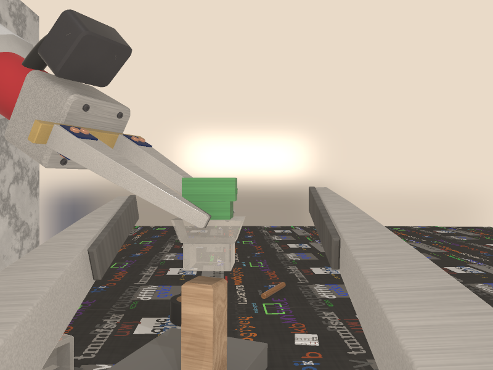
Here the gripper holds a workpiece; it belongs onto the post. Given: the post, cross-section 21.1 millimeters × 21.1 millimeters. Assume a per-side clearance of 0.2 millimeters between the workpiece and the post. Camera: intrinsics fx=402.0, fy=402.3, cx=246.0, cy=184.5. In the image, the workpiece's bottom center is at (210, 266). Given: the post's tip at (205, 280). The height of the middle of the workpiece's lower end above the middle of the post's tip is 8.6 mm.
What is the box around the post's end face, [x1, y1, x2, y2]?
[186, 275, 223, 285]
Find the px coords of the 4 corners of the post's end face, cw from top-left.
(186, 282), (199, 275), (223, 278), (211, 285)
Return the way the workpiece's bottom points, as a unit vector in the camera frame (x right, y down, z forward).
[0.00, 1.00, 0.00]
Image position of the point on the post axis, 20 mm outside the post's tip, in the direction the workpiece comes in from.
(205, 248)
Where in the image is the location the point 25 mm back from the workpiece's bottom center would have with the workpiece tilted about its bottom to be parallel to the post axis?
(210, 226)
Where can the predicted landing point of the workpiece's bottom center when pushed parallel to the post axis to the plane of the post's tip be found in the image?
(209, 280)
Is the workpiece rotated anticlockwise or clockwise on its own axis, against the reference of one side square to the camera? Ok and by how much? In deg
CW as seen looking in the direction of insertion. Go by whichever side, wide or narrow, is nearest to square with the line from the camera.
clockwise, 8°
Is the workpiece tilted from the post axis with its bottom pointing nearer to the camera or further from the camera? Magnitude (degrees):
nearer, 1°
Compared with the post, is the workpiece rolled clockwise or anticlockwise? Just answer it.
anticlockwise
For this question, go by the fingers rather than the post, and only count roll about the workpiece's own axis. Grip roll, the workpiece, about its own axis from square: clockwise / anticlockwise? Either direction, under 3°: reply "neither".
anticlockwise
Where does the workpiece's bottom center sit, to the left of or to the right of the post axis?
right
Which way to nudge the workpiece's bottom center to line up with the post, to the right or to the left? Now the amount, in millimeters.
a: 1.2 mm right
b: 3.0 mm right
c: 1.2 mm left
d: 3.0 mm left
d
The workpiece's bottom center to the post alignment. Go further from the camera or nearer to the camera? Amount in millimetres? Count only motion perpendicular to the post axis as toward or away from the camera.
Can't tell exactly from this view: somewhere between 4.0 mm nearer and 7.0 mm further. I'd look again from closer, or from another side.
